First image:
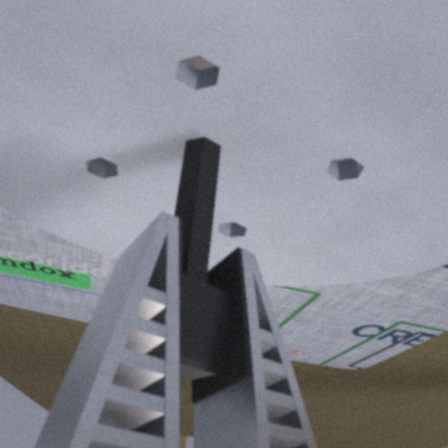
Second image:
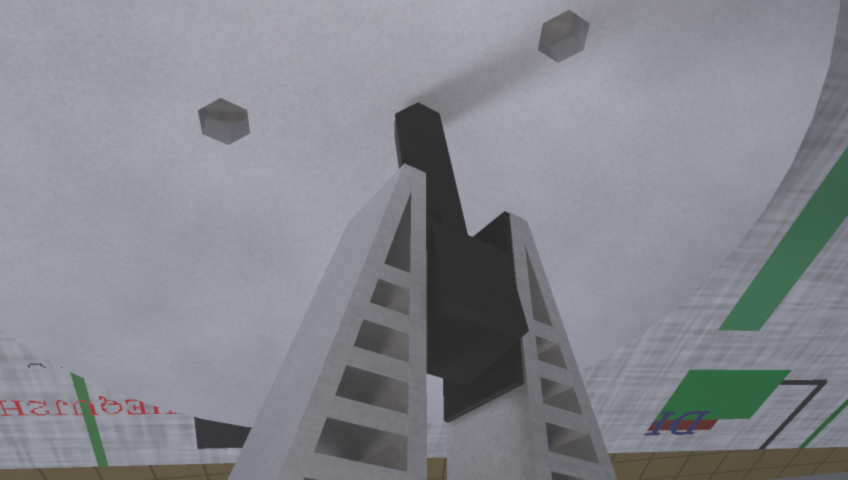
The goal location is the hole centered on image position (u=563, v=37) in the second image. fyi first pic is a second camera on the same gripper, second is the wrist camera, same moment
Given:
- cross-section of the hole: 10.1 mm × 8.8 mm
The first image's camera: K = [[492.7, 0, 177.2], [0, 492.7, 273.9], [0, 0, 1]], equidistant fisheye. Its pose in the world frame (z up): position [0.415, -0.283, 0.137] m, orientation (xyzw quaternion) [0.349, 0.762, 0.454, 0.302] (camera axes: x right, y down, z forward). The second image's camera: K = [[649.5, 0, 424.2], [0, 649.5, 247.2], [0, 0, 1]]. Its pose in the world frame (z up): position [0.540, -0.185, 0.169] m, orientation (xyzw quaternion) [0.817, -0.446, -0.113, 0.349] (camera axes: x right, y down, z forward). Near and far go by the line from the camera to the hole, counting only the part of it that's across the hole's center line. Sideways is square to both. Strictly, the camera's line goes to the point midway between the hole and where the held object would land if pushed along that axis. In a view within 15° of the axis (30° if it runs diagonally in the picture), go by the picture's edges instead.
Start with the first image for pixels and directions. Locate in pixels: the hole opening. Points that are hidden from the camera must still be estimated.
[102, 168]
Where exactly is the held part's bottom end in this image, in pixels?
[202, 147]
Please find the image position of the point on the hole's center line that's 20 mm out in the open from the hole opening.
[85, 231]
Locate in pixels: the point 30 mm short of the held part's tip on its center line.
[188, 257]
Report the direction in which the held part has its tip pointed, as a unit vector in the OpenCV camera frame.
[0.13, -0.89, 0.43]
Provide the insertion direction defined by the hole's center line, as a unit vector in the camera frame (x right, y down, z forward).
[0.14, -0.90, 0.40]
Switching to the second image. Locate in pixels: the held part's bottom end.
[416, 122]
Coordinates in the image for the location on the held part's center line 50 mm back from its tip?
[453, 326]
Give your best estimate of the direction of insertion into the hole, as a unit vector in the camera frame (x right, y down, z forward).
[-0.13, -0.67, 0.73]
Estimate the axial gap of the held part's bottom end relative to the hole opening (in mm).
1.3 mm
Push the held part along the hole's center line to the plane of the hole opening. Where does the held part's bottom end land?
[415, 119]
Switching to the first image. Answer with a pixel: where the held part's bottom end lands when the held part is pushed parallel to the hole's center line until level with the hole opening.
[203, 143]
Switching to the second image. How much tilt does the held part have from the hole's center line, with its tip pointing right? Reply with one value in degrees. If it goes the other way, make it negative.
1
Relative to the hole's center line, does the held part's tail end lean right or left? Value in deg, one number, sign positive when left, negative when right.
1
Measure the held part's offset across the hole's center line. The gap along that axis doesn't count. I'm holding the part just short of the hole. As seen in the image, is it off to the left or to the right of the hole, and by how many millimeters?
To the left, 30.8 mm
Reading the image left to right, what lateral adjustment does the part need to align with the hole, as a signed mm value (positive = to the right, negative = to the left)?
+30.8 mm
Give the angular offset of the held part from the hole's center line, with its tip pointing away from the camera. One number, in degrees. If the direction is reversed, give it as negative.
-1
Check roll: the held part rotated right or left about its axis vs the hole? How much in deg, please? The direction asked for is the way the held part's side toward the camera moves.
0 deg
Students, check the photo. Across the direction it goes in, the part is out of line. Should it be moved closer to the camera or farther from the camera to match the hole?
Closer
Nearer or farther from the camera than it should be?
farther
